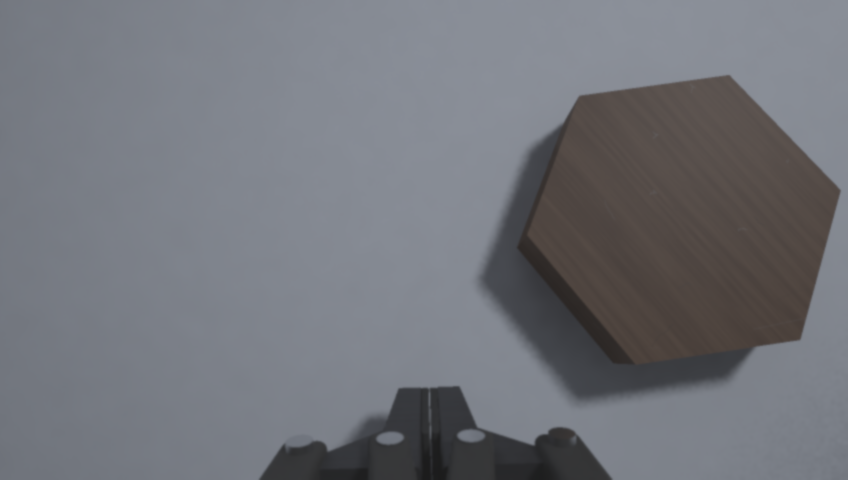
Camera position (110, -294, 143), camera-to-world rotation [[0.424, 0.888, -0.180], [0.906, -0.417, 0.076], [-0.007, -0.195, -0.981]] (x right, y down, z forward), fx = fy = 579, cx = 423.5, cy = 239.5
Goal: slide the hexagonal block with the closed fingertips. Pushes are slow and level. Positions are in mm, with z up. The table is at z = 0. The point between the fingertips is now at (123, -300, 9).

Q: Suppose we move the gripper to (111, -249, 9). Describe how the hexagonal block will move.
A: It slides along with almost no turn.
